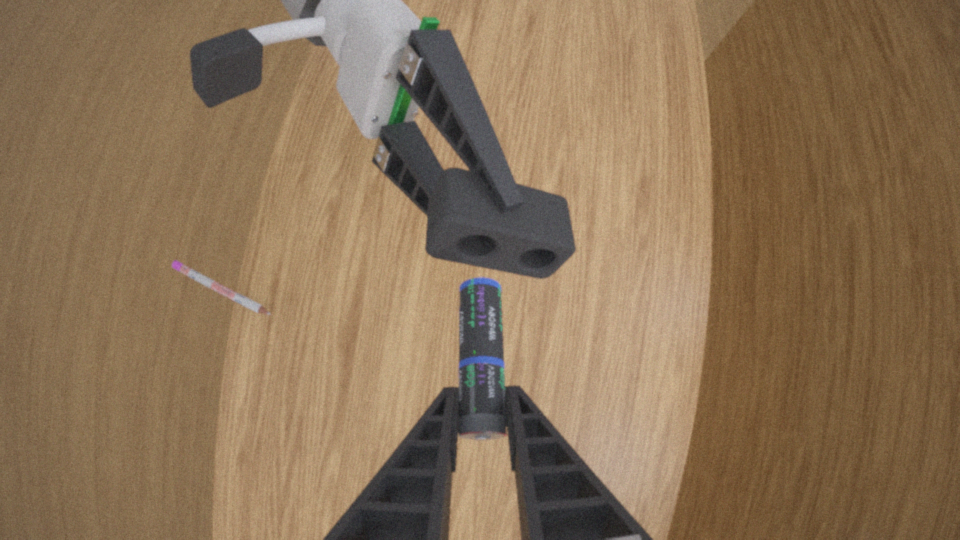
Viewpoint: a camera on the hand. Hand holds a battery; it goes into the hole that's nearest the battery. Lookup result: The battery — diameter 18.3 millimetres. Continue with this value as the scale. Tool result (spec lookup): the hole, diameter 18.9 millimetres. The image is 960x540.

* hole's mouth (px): (476, 248)
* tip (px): (480, 287)
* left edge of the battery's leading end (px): (459, 287)
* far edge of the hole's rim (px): (476, 259)
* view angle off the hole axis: 55°
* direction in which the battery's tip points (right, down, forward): [-0.01, -0.85, 0.53]
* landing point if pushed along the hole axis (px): (479, 243)
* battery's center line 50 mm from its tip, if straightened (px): (482, 399)
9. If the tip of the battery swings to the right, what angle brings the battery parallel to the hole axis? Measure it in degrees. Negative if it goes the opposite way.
0
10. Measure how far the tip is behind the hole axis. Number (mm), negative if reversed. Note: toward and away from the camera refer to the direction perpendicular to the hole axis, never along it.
-5
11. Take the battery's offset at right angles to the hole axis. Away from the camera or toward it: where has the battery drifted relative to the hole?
Toward it
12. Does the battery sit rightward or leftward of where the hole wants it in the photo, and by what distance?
Rightward, 1 mm
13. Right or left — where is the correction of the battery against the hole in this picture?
Left
